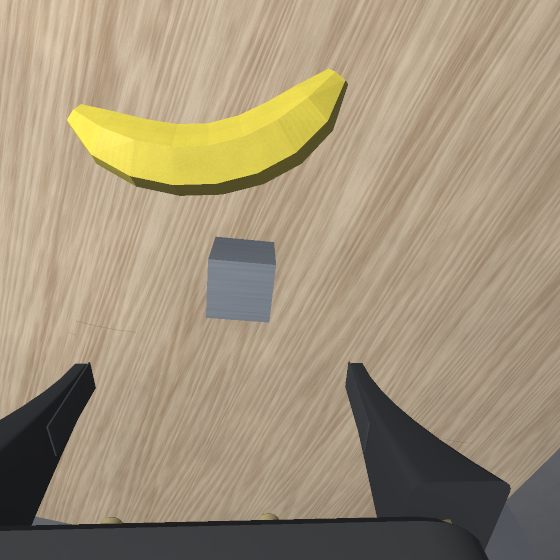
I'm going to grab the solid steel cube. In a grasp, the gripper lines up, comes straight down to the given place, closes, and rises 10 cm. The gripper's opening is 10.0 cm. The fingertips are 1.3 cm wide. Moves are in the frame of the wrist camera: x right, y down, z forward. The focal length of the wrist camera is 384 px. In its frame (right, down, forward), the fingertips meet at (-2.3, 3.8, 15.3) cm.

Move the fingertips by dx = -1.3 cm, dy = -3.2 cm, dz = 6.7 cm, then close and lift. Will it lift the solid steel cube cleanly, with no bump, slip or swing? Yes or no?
Yes

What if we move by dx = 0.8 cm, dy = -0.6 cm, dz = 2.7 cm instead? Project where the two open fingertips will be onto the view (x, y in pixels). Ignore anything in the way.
(138, 348) and (353, 348)

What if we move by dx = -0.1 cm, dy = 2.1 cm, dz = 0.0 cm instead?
(90, 428) and (344, 425)
